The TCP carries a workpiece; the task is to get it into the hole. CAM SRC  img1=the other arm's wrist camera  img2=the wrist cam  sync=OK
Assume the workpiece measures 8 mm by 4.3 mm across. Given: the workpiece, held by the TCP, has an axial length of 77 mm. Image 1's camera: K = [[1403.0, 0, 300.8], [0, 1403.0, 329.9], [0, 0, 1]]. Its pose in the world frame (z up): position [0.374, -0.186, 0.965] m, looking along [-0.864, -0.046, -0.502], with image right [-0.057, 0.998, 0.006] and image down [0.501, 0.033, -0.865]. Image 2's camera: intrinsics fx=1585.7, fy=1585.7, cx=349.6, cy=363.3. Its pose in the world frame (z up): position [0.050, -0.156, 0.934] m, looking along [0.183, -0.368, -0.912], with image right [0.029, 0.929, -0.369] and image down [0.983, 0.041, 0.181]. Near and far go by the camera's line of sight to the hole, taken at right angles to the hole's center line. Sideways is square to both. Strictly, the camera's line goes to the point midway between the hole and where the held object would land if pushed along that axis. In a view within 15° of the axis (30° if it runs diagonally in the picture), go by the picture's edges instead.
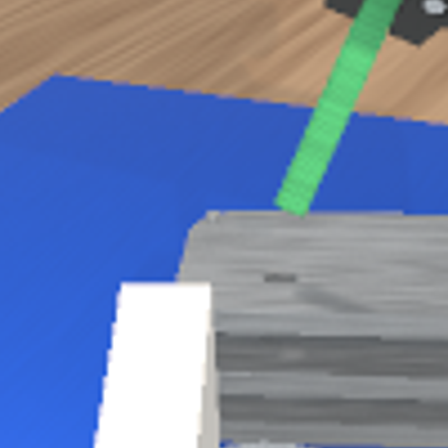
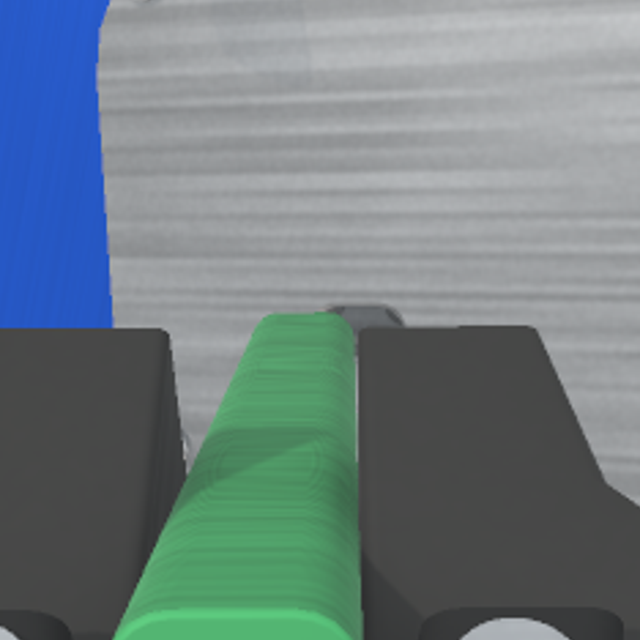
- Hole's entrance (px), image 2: (358, 332)
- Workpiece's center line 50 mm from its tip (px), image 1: (373, 18)
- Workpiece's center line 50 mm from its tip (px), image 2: (273, 480)
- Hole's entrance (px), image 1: (280, 277)
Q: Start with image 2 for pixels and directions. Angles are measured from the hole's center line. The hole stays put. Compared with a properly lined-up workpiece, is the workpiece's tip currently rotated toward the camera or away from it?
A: The tip is rotated 21° away from the camera.
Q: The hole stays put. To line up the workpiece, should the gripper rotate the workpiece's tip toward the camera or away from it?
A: Rotate the tip 21° toward the camera.
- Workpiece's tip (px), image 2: (303, 339)
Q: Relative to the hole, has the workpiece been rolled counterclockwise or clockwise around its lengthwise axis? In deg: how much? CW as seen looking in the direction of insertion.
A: Clockwise, 2°
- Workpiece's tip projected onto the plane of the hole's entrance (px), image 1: (289, 272)
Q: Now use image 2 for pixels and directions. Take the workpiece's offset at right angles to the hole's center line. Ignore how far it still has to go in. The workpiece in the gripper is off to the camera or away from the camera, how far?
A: To the camera, 2.9 mm.
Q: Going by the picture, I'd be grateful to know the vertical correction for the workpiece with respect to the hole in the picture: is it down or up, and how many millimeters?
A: Down, 1.3 mm
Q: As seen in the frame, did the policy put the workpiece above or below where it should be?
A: Above
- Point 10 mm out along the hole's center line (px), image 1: (280, 240)
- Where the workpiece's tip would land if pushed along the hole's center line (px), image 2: (380, 307)
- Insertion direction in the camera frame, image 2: [0.37, -0.18, 0.91]
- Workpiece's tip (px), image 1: (289, 209)
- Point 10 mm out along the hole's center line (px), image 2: (315, 352)
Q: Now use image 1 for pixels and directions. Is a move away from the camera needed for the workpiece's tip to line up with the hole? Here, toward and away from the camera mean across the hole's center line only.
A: No
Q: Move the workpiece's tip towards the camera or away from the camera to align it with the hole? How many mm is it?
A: Towards, 2.2 mm
